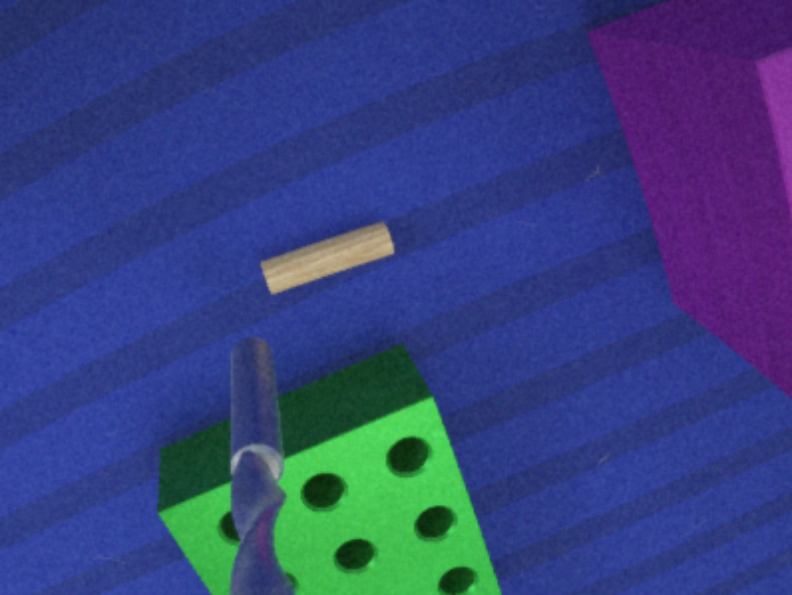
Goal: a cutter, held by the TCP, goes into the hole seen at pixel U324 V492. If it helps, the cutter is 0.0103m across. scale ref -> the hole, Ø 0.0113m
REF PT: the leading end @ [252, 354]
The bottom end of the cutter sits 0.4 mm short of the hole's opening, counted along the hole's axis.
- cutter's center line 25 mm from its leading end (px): [254, 402]
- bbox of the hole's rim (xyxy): [304, 475, 344, 509]
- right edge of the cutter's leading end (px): [268, 351]
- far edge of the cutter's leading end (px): [255, 369]
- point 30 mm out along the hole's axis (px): [341, 561]
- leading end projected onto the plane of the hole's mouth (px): [252, 354]
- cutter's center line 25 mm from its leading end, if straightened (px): [260, 401]
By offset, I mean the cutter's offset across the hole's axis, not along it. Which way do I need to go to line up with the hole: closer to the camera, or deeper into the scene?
Deeper into the scene.
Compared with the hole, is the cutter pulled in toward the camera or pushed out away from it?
Pulled in
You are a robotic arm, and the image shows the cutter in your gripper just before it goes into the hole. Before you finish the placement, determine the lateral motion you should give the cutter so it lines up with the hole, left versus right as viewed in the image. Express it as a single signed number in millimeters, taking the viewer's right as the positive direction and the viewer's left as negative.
+10.2 mm
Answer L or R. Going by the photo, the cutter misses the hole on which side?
L
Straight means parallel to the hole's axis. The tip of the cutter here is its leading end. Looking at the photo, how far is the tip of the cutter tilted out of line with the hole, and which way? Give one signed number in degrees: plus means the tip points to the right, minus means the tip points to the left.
3°
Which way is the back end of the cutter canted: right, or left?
It's canted left.
